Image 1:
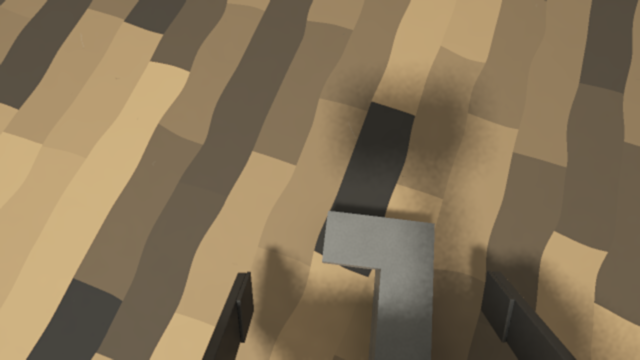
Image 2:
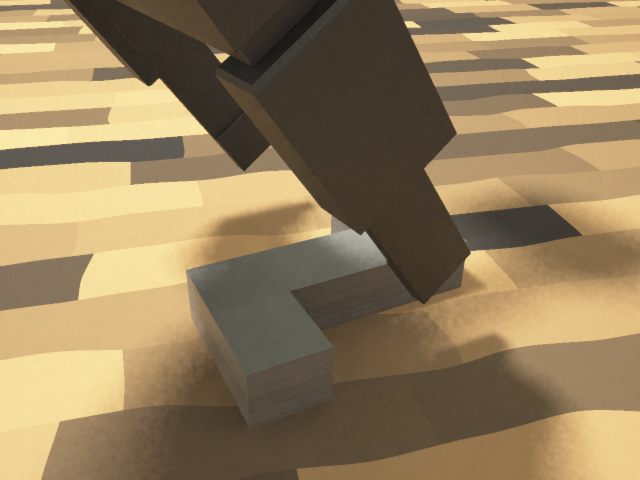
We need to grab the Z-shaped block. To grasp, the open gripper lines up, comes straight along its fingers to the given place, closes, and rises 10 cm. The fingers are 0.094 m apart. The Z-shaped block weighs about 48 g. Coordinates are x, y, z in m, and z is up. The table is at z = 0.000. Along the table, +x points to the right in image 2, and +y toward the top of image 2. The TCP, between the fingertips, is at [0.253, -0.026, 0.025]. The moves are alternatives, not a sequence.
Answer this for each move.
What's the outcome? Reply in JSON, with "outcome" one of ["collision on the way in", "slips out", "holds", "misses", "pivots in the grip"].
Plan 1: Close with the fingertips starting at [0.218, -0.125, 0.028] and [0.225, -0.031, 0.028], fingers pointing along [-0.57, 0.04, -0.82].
{"outcome": "misses"}
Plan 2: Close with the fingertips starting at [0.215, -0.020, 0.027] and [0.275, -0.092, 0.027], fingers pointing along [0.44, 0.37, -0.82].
{"outcome": "misses"}
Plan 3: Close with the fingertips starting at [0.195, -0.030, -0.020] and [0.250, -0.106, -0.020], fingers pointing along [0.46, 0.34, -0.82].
{"outcome": "collision on the way in"}
